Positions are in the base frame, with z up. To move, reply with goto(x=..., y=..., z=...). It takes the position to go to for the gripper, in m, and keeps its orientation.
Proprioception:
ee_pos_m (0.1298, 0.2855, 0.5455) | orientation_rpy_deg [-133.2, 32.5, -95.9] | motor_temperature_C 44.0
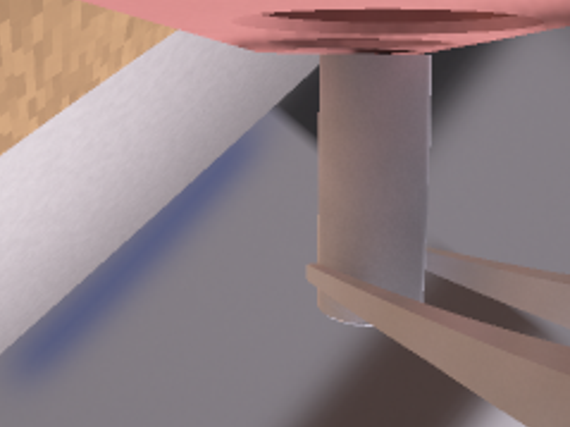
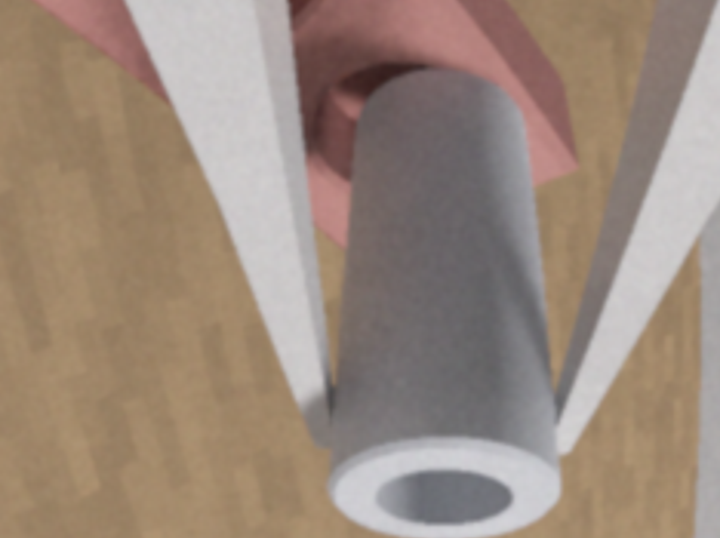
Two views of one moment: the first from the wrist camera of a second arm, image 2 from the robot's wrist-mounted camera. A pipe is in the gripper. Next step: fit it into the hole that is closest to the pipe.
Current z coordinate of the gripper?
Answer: 0.5455 m
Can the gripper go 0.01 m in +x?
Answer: goto(x=0.1398, y=0.2855, z=0.5455)
